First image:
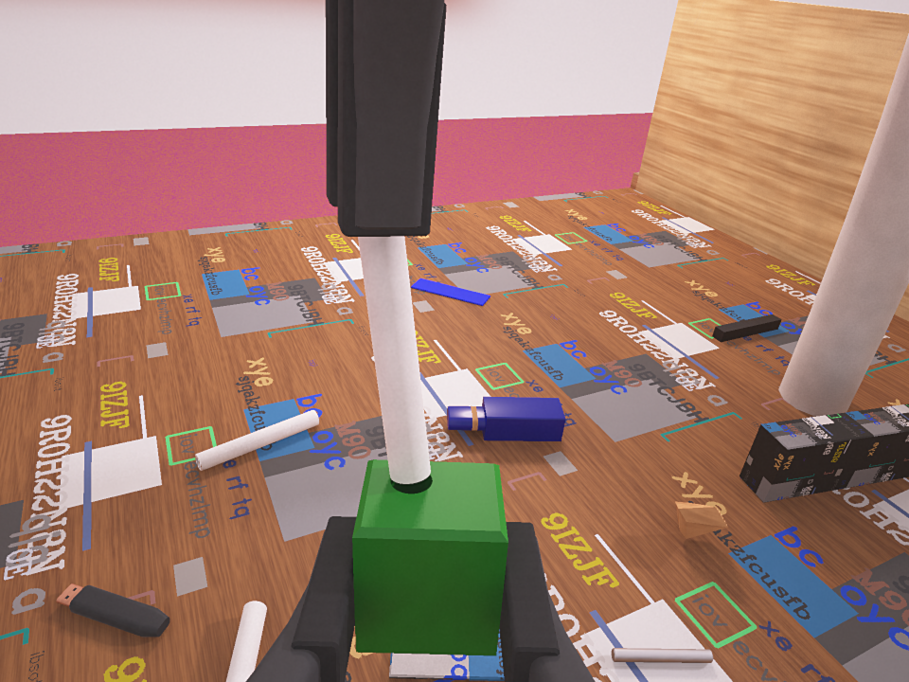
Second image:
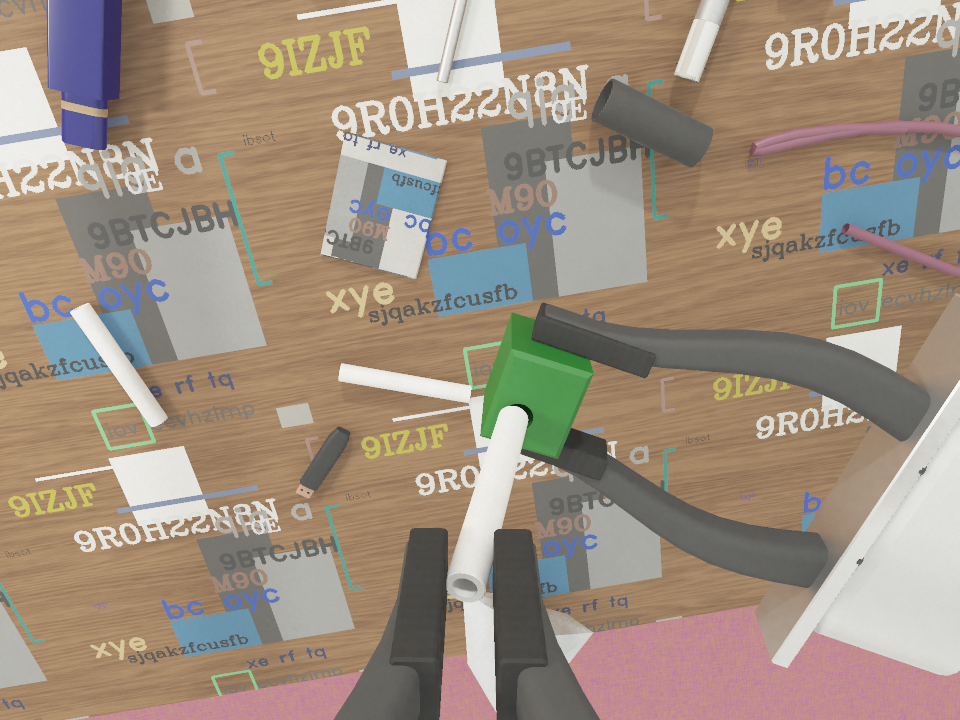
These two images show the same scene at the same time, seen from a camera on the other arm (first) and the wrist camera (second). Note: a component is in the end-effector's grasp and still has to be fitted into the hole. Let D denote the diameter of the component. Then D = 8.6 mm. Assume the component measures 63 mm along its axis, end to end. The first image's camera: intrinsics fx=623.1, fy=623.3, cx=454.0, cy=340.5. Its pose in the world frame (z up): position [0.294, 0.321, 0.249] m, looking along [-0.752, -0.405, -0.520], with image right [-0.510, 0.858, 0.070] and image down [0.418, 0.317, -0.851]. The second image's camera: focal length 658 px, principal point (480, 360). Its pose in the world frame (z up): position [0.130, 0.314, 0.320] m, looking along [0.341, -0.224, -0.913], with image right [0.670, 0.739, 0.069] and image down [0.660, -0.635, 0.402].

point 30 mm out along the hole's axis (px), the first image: (414, 351)
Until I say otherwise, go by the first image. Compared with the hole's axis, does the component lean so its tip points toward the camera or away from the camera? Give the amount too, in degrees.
toward, 7.2 deg
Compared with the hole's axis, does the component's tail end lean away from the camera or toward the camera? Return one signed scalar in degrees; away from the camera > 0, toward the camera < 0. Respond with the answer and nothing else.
7.2
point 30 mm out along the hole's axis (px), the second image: (518, 475)
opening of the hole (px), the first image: (411, 480)
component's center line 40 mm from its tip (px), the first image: (387, 287)
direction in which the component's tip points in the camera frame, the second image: [0.20, -0.47, 0.86]
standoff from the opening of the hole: 0.9 mm
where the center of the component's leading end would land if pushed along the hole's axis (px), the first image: (410, 476)
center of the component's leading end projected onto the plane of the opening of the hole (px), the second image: (513, 417)
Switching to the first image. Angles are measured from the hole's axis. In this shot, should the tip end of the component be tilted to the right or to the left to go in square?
It should be tilted to the left.
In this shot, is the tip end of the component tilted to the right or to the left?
It's tilted to the right.
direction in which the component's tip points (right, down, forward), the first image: [0.09, 0.95, 0.31]
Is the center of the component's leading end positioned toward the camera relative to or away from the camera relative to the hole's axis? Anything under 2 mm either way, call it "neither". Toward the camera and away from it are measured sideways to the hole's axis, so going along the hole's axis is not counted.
neither
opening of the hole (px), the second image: (517, 417)
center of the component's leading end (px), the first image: (410, 473)
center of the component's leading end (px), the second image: (513, 418)
